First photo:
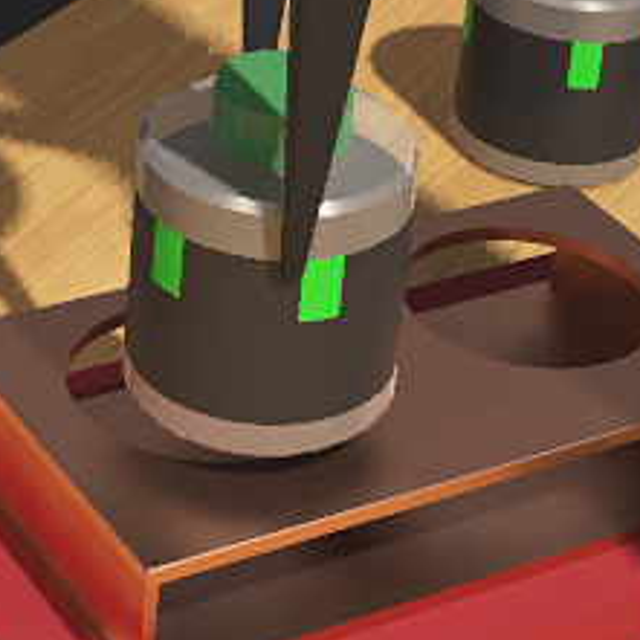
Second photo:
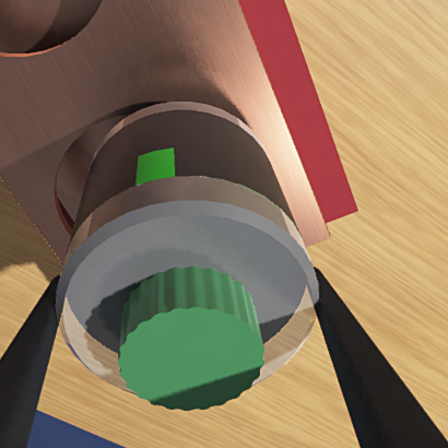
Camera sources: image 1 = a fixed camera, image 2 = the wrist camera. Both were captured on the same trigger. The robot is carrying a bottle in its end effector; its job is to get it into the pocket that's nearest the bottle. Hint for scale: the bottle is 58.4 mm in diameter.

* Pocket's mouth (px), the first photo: (206, 378)
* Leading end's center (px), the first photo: (258, 379)
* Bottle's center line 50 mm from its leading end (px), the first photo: (276, 175)
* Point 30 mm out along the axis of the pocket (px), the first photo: (219, 258)
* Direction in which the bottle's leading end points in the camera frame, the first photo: [-0.09, 0.93, 0.35]
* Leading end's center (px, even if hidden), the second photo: (180, 185)
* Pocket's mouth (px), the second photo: (144, 198)
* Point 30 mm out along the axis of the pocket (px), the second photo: (139, 249)
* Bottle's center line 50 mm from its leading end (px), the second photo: (187, 289)
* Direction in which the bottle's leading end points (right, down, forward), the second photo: [-0.04, -0.48, 0.88]
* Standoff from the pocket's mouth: 8.1 mm
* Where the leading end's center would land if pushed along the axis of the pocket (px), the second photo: (180, 173)
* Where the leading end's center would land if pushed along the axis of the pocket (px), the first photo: (254, 411)
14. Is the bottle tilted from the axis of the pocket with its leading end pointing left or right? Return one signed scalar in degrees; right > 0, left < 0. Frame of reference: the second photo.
-1.3
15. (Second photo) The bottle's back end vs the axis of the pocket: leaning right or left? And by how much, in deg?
Right, 1.3°
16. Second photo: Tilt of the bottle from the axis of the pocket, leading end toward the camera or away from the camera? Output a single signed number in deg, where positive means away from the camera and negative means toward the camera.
-1.3
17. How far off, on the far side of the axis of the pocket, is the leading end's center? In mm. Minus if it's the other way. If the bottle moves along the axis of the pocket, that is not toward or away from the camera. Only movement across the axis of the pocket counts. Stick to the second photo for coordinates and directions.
-10.1
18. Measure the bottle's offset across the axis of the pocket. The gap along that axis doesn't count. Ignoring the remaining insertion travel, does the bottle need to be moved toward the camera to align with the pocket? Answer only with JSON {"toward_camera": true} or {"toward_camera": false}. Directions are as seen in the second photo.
{"toward_camera": false}
